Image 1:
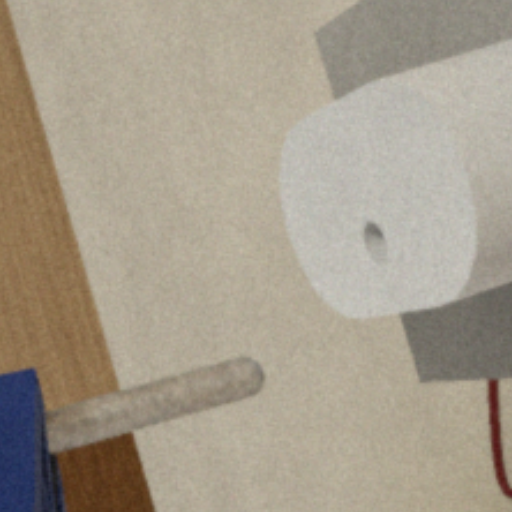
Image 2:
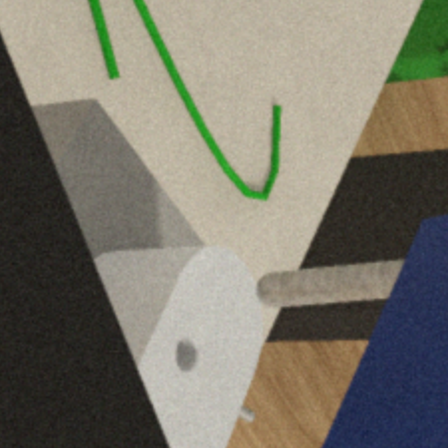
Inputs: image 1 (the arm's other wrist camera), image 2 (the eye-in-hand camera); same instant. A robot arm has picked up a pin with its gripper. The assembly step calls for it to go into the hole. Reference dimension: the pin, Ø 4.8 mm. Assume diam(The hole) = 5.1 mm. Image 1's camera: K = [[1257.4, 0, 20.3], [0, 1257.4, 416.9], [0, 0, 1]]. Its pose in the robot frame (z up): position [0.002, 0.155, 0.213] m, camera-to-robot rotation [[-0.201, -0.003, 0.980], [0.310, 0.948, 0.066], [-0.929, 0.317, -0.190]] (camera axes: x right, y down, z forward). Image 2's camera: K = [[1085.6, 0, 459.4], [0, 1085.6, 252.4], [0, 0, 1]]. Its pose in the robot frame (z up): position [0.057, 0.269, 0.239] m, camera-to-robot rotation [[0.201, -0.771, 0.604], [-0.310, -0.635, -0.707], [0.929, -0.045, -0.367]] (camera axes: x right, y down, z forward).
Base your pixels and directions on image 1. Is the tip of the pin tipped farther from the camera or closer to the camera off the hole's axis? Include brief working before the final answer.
If it were straight, the pin would be seen about 68° from end-on
It's seen about 73° from end-on
Its back end leans 73 - 68 = 5° farther from the camera, so its tip points closer to the camera
Final answer: Closer
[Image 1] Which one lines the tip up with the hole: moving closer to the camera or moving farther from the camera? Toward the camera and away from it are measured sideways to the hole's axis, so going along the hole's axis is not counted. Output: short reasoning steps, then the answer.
Image 1: tip at (262, 372), hole at (373, 244)
Image 2: tip at (258, 291), hole at (187, 354)
Let g be the gap along the axis, d the offset away from image 1's camera, and s the offset downward in image 1
s ≈ 9.7 mm
In image 1 it looks 15.8 mm out along the axis: 0.88 g + 0.47 d - 0.02 s = 15.8
In image 2 it looks -8.5 mm across the axis (down is positive): -0.85 d - 0.52 s = -8.5
Solving: g = 16.0 mm, d = 4.1 mm
Final answer: Closer
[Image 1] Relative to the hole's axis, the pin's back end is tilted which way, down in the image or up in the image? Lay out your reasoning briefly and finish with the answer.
Tip at (262, 372)
20 mm back along its center line: (96, 419)
If it were straight, that would be at (102, 427)
The difference has a component of 9.3 px up in the image
At about 8.9 px/mm, that's 9.3 / 8.9 = 1.0 mm
Its back end leans asin(1.0 / 20) = 3° that way, so its tip points down in the image
Final answer: Up
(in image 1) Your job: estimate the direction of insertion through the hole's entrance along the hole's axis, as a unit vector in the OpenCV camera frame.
[0.93, -0.32, 0.19]
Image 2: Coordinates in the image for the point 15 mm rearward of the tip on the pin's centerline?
(359, 282)
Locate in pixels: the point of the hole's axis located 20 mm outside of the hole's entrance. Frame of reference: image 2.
(306, 352)
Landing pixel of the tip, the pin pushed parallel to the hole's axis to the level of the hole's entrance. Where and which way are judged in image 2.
(161, 294)
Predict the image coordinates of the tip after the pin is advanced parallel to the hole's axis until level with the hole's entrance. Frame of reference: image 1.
(384, 329)
